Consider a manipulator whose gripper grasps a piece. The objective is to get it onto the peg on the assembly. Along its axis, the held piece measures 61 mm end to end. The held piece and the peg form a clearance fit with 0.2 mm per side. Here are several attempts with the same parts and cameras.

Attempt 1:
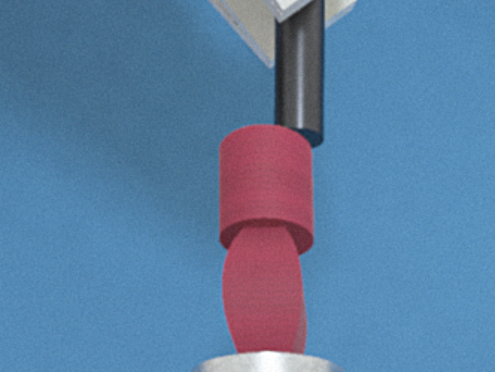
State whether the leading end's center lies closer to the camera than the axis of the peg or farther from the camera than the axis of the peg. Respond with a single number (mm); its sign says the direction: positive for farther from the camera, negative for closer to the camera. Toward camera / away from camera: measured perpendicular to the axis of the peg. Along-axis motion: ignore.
-1
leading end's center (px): (265, 151)
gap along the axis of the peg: 2 mm

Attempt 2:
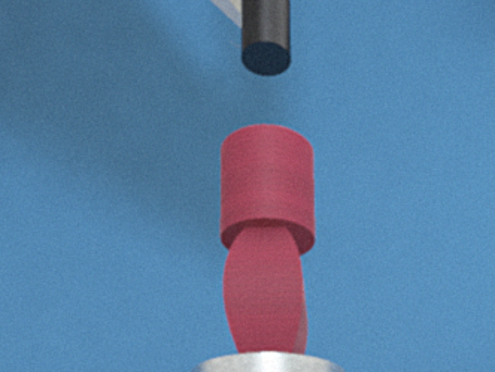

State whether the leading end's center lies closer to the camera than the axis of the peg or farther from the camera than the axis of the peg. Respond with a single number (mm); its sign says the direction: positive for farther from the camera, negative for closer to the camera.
0
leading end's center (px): (267, 151)
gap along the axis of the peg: 12 mm

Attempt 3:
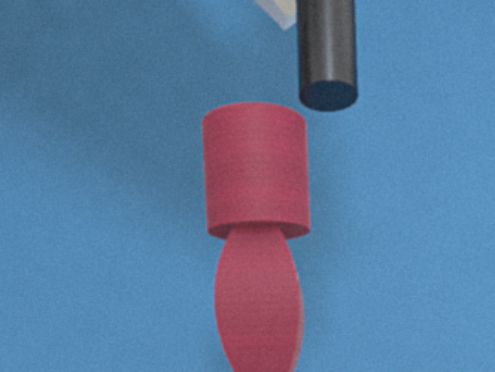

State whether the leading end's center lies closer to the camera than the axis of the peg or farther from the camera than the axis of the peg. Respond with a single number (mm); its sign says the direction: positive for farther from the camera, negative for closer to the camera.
+3
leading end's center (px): (254, 121)
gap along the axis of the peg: 1 mm

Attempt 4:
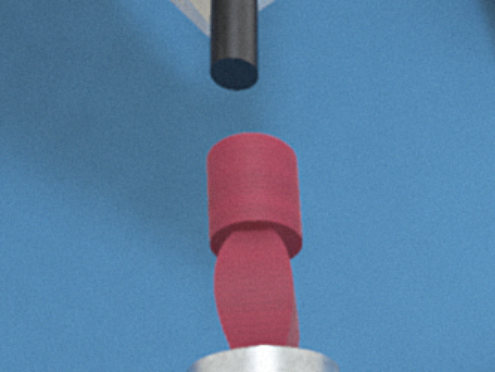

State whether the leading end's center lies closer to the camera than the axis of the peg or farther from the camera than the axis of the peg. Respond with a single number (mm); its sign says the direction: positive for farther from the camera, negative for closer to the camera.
-1
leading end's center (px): (252, 160)
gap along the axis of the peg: 12 mm

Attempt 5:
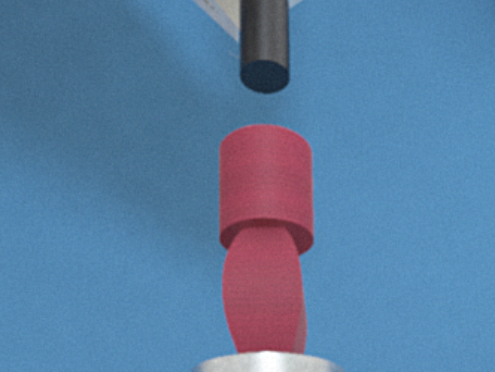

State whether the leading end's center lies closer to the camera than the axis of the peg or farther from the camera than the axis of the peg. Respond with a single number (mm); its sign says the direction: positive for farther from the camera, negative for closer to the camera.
0
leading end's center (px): (265, 151)
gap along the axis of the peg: 9 mm

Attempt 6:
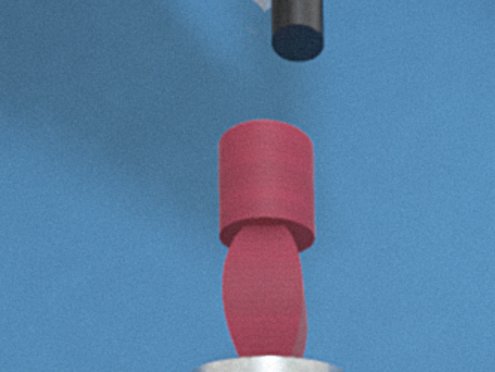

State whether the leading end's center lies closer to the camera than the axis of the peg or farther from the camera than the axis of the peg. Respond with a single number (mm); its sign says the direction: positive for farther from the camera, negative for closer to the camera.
+4
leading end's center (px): (266, 145)
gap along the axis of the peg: 10 mm

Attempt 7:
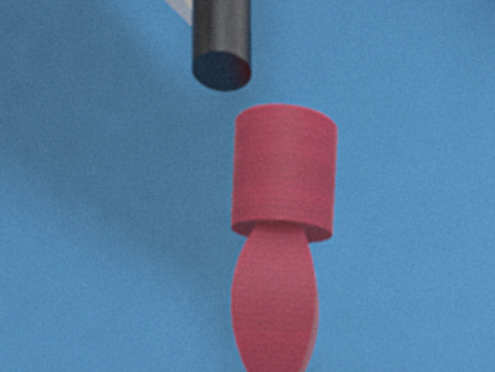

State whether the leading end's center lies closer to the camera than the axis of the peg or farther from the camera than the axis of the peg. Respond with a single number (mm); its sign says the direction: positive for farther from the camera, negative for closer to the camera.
+3
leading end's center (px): (287, 124)
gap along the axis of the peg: 3 mm

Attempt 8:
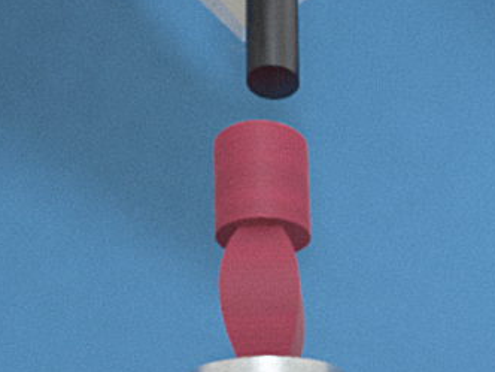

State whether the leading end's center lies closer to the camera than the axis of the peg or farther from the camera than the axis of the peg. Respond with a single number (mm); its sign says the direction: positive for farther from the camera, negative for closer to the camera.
+3
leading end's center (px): (260, 146)
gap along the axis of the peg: 5 mm
